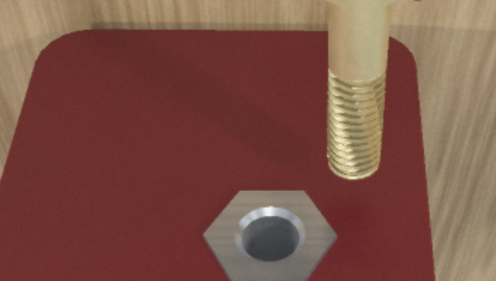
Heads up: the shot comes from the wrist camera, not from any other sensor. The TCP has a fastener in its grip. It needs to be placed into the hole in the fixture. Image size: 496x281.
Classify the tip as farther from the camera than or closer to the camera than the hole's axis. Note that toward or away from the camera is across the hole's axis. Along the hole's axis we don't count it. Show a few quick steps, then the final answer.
Tip at [353, 162], hole at [270, 234]
Gap along the axis ≈ 5.1 mm
Pushed straight in, it lands at [352, 185]
Its miss has a component of 48.1 px farther from the camera
Scale that way ≈ 5.07 px/mm
Offset = 48.1 / 5.07 = 9.5 mm
Answer: Farther
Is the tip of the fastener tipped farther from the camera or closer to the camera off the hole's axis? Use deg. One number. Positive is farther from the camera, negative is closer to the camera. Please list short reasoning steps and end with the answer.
If it were straight, the fastener would be seen about 43° from end-on
It's seen about 47° from end-on
Its rear end leans 47 - 43 = 4° farther from the camera, so its tip points closer to the camera
Answer: -4
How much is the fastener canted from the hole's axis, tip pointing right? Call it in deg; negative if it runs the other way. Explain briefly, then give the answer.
Tip at [353, 162]
20 mm back along its center line: [358, 48]
If it were straight, that would be at [358, 54]
The difference has a component of 0.5 px left
At about 7.69 px/mm, that's 0.5 / 7.69 = 0.1 mm
Its rear end leans asin(0.1 / 20) = 0° that way
Answer: 0
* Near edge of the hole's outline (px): [269, 257]
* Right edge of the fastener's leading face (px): [379, 162]
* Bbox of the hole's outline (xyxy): [240, 211, 298, 257]
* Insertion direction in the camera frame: [-0.01, 0.55, 0.84]
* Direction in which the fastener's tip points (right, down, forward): [-0.01, 0.60, 0.80]
